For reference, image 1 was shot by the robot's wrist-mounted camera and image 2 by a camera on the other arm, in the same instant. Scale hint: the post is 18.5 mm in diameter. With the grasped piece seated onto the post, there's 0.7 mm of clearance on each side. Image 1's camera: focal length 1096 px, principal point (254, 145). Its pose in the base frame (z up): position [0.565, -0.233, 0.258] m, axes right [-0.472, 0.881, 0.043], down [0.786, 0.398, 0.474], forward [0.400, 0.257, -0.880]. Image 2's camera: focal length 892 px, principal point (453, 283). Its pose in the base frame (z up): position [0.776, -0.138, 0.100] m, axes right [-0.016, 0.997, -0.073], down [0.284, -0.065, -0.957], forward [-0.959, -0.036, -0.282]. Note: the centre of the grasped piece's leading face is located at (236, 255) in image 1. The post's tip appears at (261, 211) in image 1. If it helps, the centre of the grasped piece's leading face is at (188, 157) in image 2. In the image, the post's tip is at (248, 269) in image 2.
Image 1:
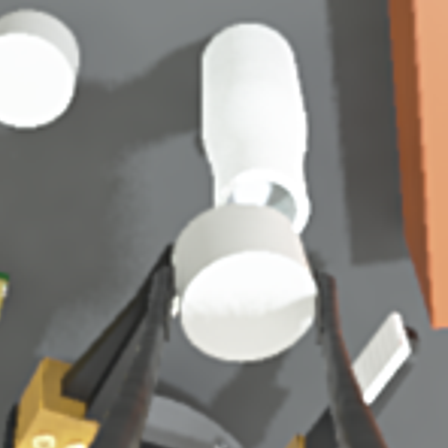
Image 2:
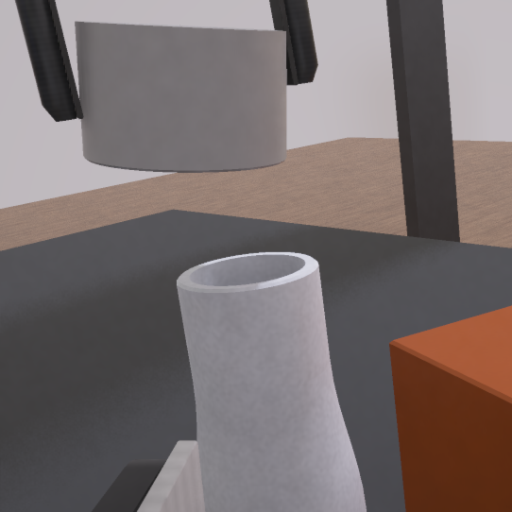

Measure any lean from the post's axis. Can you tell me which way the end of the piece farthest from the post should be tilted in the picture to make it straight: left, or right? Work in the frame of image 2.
Left
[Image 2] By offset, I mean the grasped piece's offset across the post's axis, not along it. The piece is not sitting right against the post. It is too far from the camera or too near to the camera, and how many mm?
Too near to the camera, by 1 mm.
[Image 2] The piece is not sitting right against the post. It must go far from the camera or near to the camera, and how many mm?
Far from the camera, by 1 mm.
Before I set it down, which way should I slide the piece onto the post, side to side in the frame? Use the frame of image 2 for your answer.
Right
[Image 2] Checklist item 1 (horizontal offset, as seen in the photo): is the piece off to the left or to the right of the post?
Left
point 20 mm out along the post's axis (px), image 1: (266, 268)
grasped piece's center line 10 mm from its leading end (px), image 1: (244, 288)
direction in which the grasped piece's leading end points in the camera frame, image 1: [-0.16, -0.51, 0.85]
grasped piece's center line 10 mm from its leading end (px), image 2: (185, 75)
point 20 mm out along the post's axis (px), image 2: (226, 116)
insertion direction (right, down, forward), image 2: [0.07, 0.96, 0.28]
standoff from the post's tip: 16 mm
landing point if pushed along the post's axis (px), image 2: (206, 276)
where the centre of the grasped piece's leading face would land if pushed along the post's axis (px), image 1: (234, 211)
